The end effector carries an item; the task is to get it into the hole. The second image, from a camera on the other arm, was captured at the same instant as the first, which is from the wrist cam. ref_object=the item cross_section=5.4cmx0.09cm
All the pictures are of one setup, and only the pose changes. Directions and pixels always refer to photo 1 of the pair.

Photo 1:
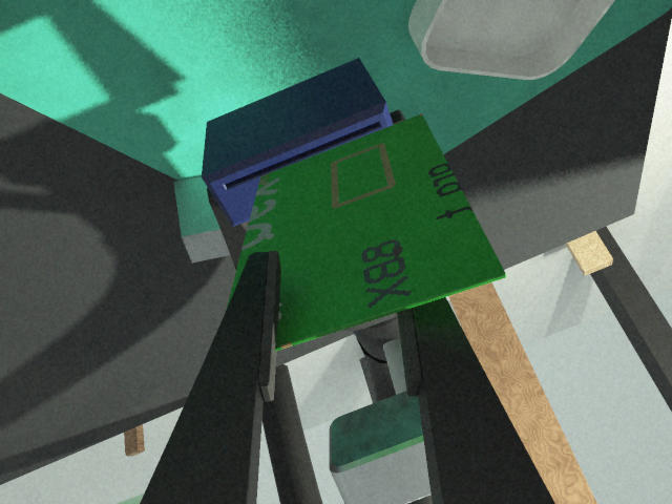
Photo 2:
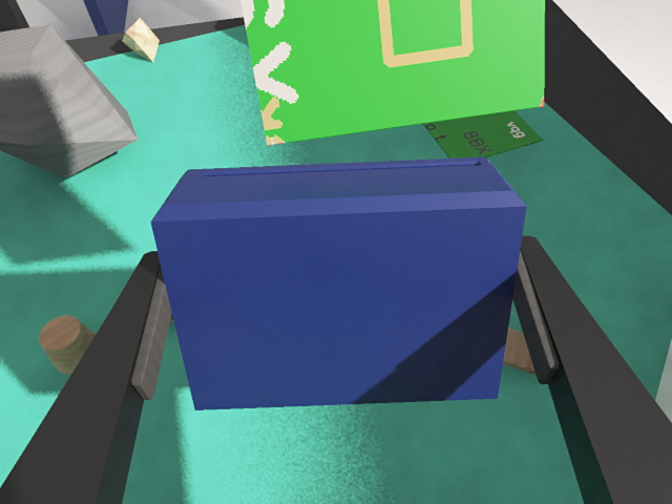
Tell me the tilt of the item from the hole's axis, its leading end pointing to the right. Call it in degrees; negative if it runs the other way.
+6
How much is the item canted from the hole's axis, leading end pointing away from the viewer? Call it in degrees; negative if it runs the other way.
+7
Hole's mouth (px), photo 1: (301, 156)
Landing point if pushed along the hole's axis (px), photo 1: (335, 136)

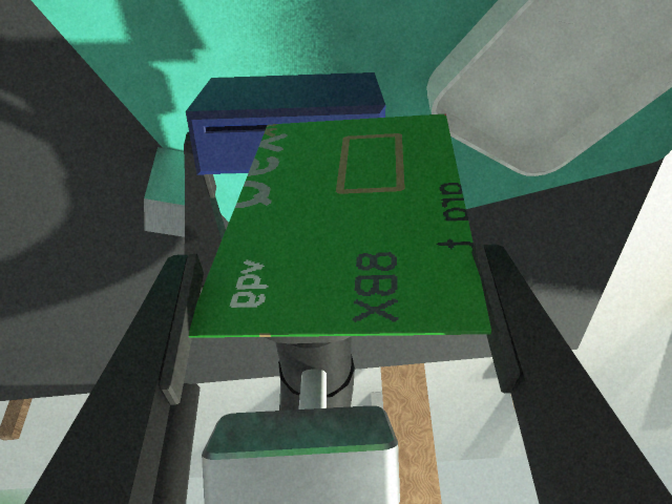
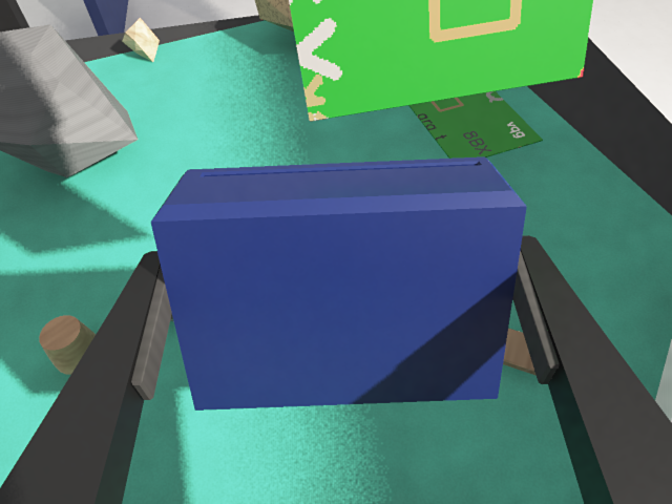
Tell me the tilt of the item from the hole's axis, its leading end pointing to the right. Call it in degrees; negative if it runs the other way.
+5
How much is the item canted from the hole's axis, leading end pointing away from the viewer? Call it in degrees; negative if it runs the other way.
-8
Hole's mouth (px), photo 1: (288, 126)
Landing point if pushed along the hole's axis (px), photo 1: (353, 109)

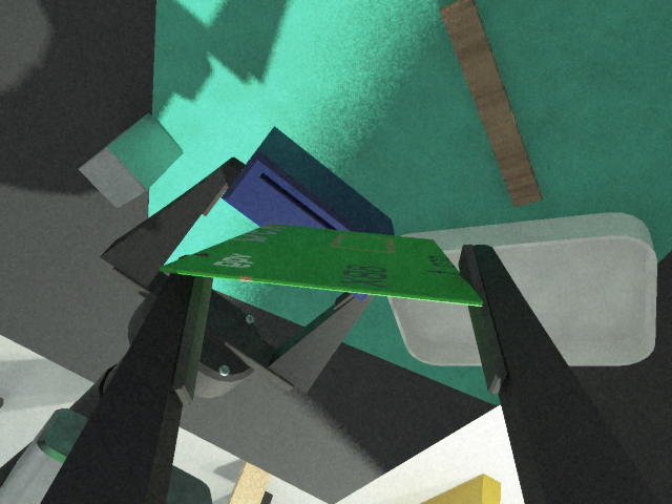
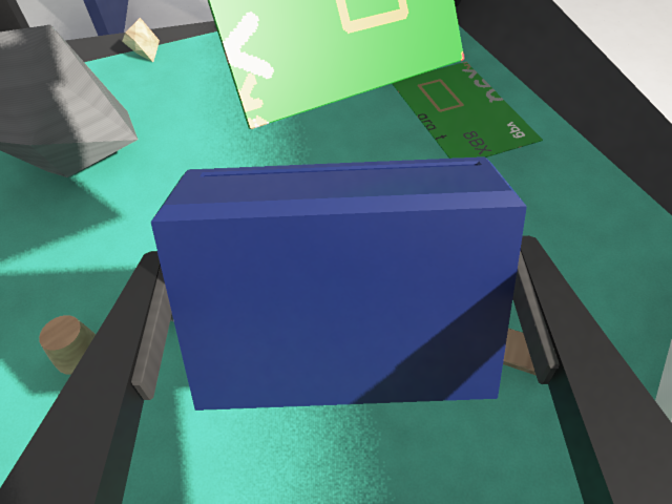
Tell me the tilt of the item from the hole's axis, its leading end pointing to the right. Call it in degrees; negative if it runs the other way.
+5
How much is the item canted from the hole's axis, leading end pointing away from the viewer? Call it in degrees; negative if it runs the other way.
+15
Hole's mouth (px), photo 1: (323, 222)
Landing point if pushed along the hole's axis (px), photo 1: (350, 218)

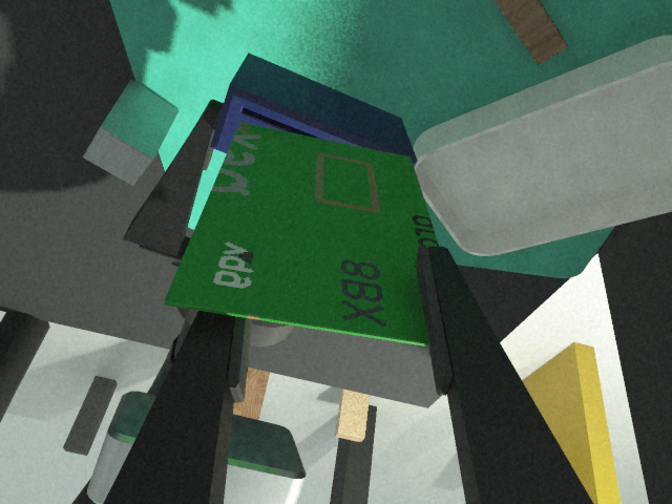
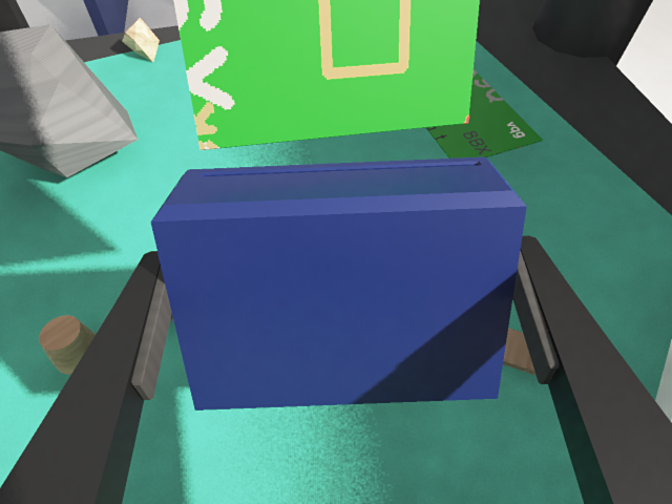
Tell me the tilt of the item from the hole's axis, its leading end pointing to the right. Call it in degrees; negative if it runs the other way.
0
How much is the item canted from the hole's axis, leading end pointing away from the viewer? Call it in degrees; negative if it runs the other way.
-1
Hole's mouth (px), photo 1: (323, 142)
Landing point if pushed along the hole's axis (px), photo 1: (326, 134)

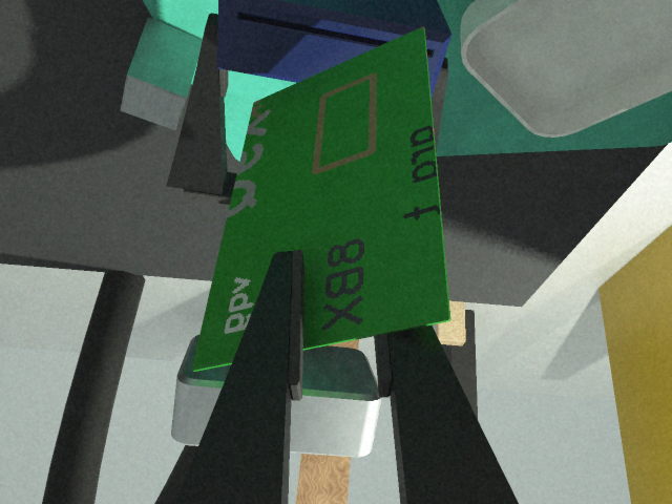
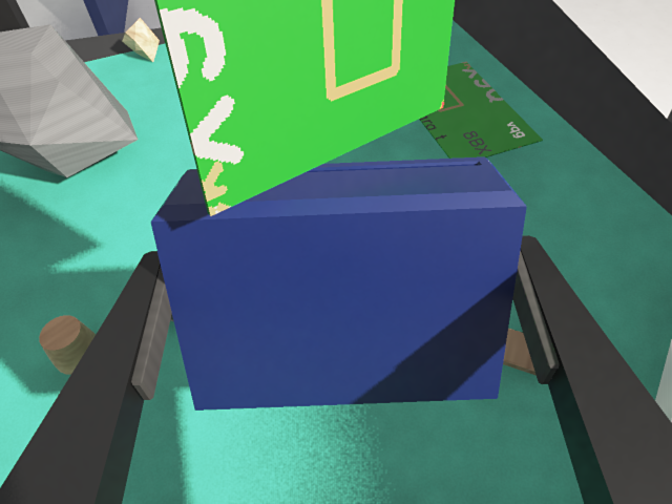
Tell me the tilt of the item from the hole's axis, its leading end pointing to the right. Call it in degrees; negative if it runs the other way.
+2
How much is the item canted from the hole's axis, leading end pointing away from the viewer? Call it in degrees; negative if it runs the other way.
-12
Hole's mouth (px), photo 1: (337, 35)
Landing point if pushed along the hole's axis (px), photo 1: (333, 60)
